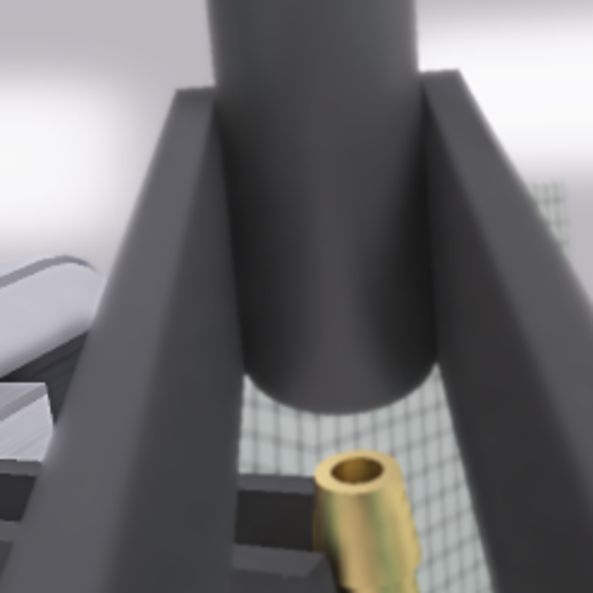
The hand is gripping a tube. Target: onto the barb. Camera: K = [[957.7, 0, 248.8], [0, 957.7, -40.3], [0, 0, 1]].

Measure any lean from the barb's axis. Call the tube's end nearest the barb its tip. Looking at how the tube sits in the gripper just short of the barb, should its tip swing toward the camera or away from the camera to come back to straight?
Its tip should swing 13° toward the camera.
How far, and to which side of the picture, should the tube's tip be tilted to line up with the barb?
2° to the right
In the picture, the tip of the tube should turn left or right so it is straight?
right
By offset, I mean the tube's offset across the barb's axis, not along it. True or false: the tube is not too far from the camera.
True
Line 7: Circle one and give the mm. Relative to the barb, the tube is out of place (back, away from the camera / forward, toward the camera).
Forward, toward the camera, 4 mm
